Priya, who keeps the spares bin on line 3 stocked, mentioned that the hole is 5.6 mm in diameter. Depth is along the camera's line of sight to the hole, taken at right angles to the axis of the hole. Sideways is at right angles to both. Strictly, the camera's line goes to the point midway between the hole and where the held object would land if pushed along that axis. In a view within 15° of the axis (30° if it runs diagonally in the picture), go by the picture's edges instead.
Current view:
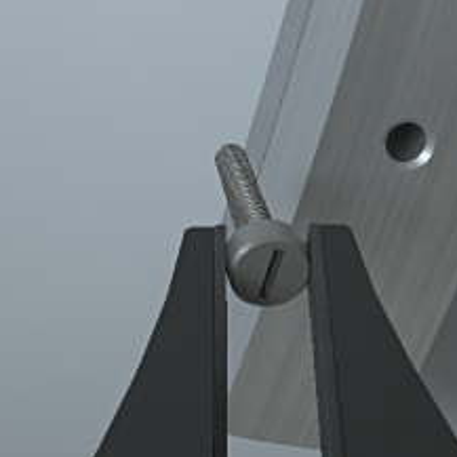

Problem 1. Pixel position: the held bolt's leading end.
(230, 157)
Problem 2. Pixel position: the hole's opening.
(407, 144)
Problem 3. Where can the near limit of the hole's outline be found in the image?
(401, 126)
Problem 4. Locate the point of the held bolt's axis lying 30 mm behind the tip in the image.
(270, 273)
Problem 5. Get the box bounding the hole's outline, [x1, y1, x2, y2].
[386, 124, 428, 164]
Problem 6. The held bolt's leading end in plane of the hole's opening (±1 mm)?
Yes
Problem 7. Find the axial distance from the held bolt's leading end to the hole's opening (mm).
0.3 mm
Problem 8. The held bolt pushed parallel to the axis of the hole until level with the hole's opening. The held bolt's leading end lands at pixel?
(230, 156)
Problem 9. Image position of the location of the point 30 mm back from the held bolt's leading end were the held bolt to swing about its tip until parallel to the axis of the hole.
(235, 274)
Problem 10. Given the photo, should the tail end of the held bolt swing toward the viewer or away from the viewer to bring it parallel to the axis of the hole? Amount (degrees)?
Toward, 2°
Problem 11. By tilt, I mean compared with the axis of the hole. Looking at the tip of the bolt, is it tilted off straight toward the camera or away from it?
Toward
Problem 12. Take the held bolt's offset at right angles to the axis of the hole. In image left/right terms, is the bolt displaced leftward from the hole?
Yes
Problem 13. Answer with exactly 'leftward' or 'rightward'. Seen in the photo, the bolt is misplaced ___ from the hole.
leftward
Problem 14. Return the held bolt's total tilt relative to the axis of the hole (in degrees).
6°
